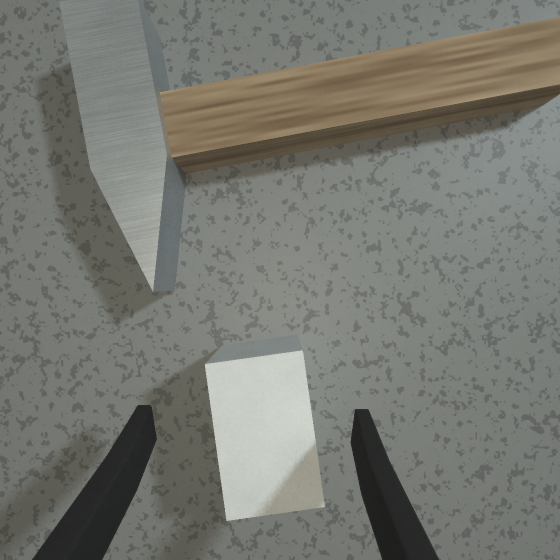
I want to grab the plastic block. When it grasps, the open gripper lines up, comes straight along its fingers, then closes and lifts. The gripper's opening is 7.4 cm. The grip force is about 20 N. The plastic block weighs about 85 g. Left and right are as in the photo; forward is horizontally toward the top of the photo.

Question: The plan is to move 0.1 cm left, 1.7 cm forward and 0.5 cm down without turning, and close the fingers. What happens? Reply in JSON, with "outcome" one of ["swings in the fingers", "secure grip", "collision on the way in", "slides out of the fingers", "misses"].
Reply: {"outcome": "secure grip"}

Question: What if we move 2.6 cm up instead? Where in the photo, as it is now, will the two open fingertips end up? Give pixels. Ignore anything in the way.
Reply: [125, 455] and [369, 460]

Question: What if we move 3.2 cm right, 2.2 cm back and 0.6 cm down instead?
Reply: [241, 475] and [431, 478]

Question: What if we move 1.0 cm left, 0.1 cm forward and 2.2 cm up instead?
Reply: [98, 445] and [334, 450]

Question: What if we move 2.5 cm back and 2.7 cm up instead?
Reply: [124, 540] and [370, 545]
